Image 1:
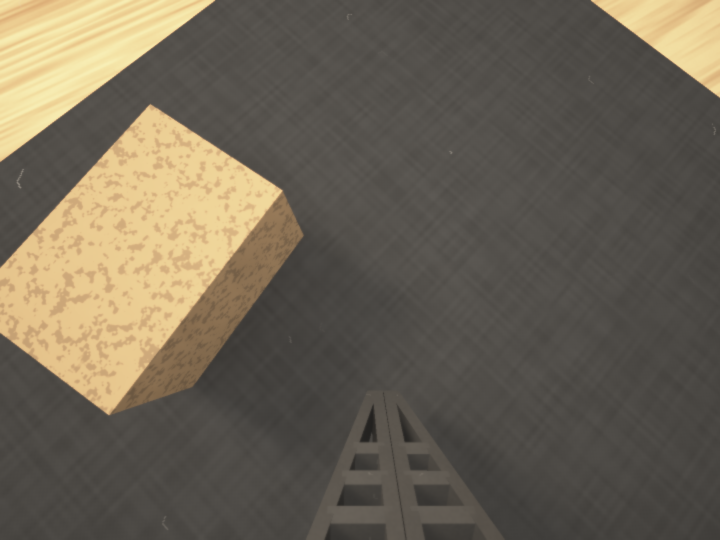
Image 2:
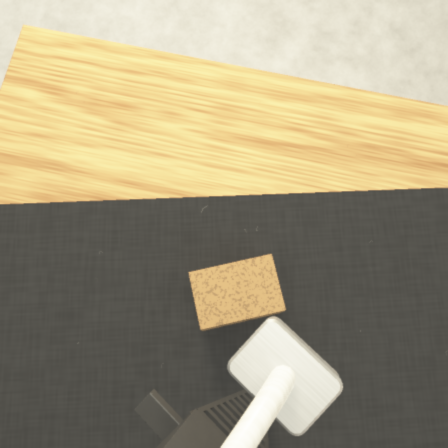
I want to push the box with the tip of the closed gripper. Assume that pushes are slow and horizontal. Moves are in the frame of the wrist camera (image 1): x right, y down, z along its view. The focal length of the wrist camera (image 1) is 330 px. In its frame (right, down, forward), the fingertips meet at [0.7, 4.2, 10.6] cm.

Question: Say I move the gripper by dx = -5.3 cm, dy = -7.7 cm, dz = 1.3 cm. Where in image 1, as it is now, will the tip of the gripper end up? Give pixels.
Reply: [231, 173]

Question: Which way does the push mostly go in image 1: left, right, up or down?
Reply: up

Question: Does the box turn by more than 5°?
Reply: Yes

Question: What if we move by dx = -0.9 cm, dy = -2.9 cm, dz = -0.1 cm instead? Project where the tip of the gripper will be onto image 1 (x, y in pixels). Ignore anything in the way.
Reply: [355, 311]
